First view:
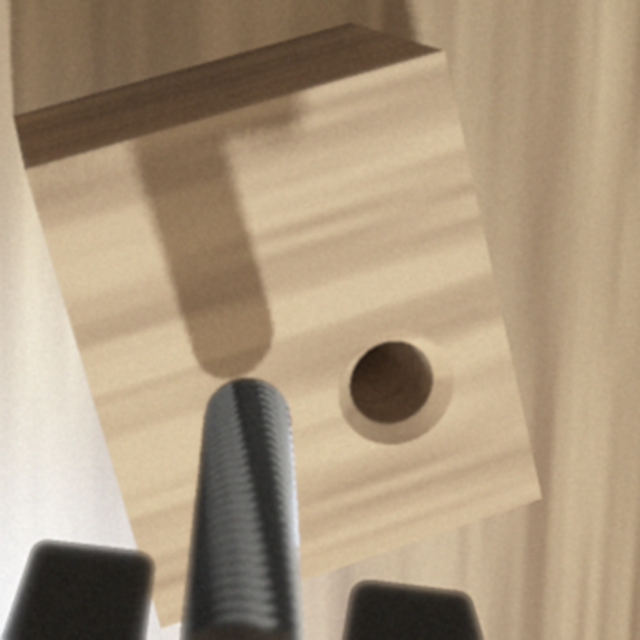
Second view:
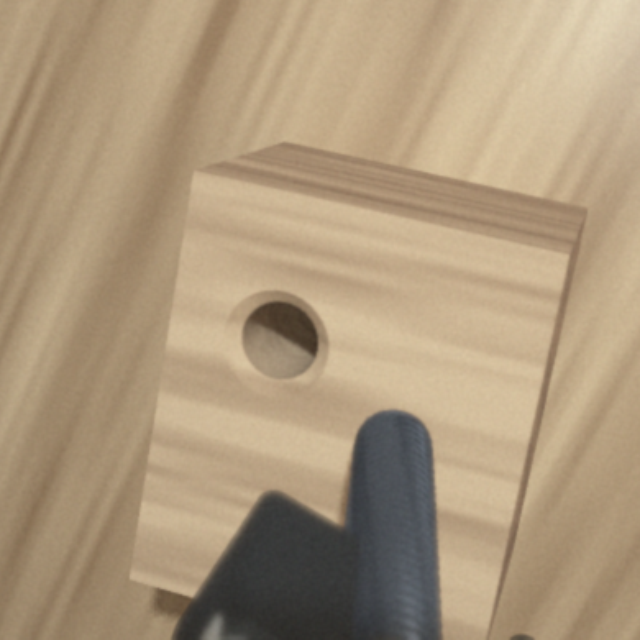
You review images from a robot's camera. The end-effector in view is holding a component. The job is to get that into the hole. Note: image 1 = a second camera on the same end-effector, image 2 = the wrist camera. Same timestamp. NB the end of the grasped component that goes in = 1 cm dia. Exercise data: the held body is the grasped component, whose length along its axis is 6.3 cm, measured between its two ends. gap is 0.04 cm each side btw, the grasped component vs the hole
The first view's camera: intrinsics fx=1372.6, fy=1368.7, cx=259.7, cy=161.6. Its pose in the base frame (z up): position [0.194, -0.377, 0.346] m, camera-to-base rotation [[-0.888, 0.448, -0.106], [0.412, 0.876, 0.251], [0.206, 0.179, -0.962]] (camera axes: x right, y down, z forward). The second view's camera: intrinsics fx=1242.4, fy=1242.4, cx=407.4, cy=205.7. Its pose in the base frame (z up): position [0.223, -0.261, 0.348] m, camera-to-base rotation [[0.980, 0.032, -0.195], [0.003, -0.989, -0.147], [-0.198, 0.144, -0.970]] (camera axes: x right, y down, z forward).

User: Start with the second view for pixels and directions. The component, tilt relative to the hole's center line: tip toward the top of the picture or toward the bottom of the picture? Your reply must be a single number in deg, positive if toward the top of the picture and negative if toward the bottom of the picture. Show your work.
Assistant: Tip at (393, 445)
30 mm back along its center line: (389, 563)
If it were straight, that would be at (330, 543)
The difference has a component of 17.9 px toward the bottom of the picture
At about 9.43 px/mm, that's 17.9 / 9.43 = 1.9 mm
Its rear end leans asin(1.9 / 30) = 4° that way, so its tip points toward the top of the picture
Answer: 4
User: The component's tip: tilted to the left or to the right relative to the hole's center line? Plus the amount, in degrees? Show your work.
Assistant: Tip at (393, 445)
30 mm back along its center line: (389, 563)
If it were straight, that would be at (330, 543)
The difference has a component of 57.5 px to the right
At about 9.71 px/mm, that's 57.5 / 9.71 = 5.9 mm
Its rear end leans asin(5.9 / 30) = 11° that way, so its tip points to the left
Answer: 11° left
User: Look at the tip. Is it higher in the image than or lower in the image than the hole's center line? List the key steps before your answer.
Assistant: Tip at (393, 445), hole at (275, 344)
Gap along the axis ≈ 8.8 mm
Pushed straight in, it lands at (407, 422)
Its miss has a component of 70.9 px toward the bottom of the picture
Scale that way ≈ 7.35 px/mm
Offset = 70.9 / 7.35 = 9.6 mm
Answer: lower
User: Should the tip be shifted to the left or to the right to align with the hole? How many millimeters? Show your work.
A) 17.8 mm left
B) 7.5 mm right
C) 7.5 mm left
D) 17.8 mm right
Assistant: Tip at (393, 445), hole at (275, 344)
Gap along the axis ≈ 8.8 mm
Pushed straight in, it lands at (407, 422)
Its miss has a component of 131.4 px to the right
Scale that way ≈ 7.37 px/mm
Offset = 131.4 / 7.37 = 17.8 mm
Answer: A
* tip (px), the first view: (247, 416)
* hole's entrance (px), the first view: (396, 387)
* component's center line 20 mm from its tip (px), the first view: (245, 496)
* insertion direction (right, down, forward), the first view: [-0.21, -0.18, 0.96]
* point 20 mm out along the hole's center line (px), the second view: (224, 387)
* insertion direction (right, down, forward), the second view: [0.20, -0.14, 0.97]
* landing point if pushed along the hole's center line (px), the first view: (232, 390)
